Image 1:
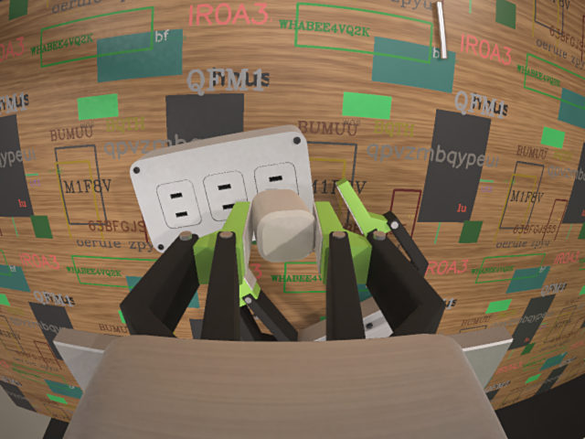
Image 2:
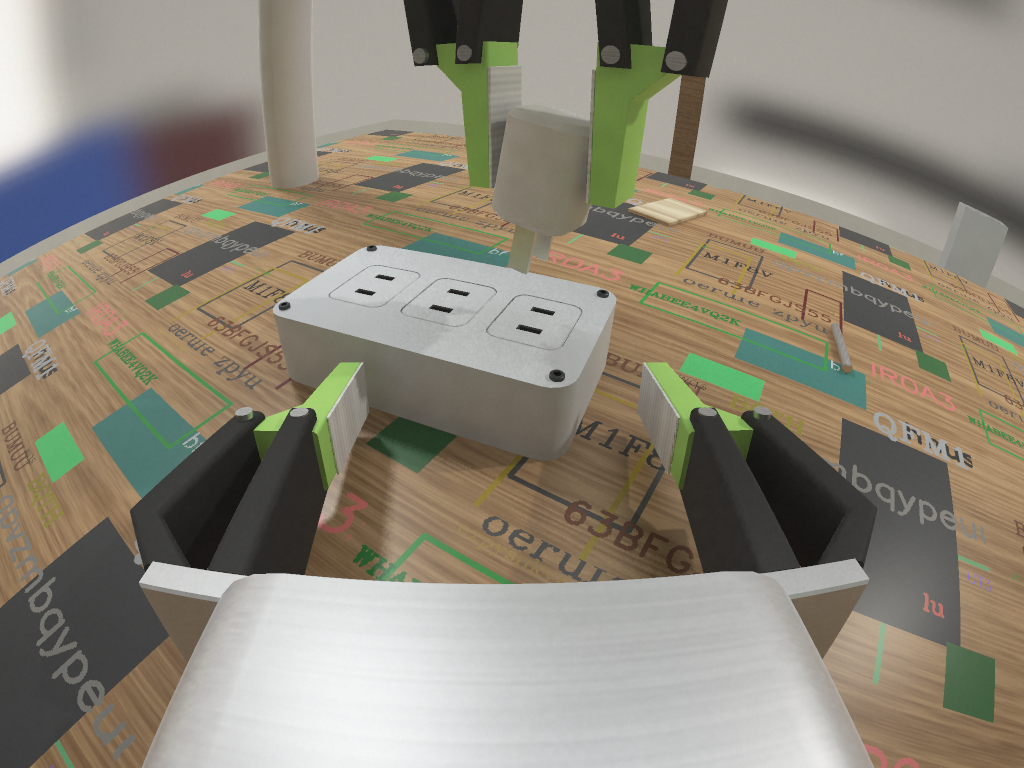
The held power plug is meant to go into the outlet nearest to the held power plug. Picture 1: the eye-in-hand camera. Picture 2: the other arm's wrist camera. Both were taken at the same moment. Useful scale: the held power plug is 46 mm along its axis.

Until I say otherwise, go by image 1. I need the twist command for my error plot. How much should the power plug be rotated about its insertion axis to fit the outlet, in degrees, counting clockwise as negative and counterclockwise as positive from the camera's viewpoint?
8.4°
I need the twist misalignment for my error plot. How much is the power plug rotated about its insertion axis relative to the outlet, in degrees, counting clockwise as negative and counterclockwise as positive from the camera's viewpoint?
-8.4°
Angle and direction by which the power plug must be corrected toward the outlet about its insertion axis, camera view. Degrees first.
8.4° counterclockwise
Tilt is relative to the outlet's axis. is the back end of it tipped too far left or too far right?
right
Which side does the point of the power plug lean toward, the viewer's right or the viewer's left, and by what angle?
The viewer's left, 8.2°
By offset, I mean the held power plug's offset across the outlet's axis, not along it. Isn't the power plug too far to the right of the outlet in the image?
No
